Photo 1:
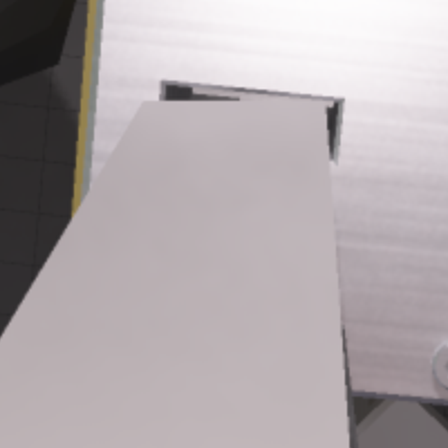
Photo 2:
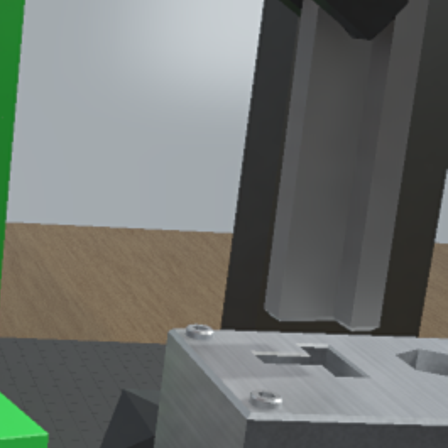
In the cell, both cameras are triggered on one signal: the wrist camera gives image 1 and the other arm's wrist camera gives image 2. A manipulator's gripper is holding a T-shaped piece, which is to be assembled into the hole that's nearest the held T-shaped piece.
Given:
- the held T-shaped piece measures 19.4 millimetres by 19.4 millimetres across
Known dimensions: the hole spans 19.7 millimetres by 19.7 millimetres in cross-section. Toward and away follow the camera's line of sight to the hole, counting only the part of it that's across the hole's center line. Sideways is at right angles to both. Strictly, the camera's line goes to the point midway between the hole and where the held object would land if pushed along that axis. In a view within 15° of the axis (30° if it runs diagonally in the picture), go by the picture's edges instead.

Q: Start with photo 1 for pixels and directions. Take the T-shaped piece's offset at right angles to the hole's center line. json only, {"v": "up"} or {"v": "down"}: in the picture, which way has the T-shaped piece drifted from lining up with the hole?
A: {"v": "up"}

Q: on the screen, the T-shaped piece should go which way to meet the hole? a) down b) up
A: a

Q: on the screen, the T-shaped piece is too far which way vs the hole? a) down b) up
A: b

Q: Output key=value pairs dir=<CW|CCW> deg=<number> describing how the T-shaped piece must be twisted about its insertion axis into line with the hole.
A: dir=CW deg=6

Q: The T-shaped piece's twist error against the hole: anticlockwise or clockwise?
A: The twist error is anticlockwise.

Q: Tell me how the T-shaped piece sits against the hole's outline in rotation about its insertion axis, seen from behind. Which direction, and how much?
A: Counterclockwise, 6 degrees
